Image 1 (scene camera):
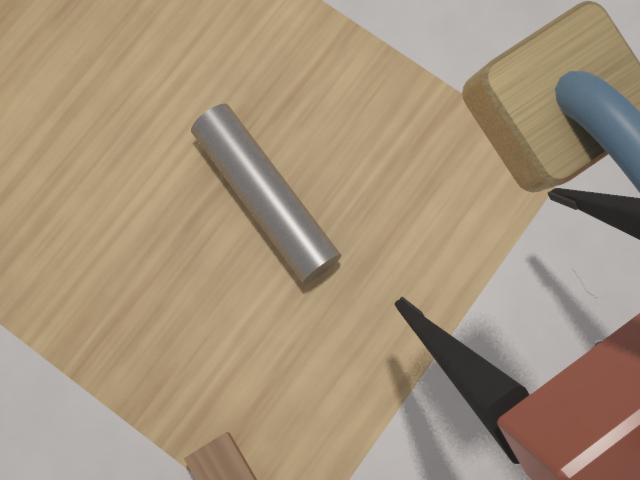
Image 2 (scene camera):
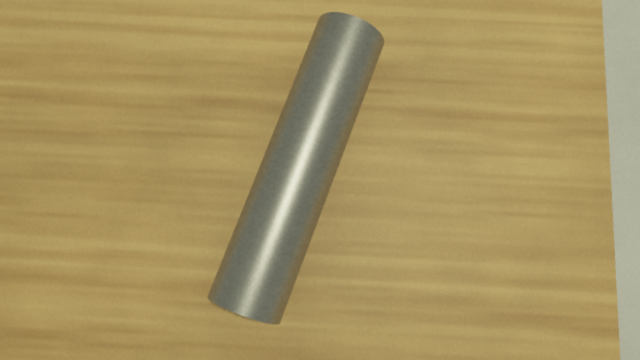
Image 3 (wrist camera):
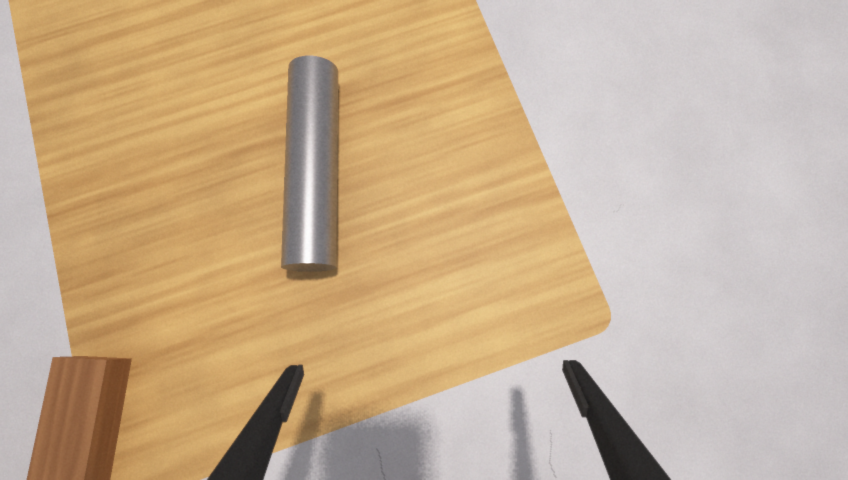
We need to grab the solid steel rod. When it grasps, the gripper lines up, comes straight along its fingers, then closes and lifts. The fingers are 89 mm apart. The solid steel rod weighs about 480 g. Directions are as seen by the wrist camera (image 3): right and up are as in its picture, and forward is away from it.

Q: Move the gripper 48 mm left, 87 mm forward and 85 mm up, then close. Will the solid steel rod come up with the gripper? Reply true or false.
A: true

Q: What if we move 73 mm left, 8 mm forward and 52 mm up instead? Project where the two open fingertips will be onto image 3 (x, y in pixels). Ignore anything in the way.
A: (107, 220) and (352, 215)

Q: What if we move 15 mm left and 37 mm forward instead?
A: (290, 345) and (500, 341)

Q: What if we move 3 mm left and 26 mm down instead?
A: (296, 443) and (554, 439)

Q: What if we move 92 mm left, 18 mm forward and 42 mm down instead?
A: (76, 465) and (306, 462)
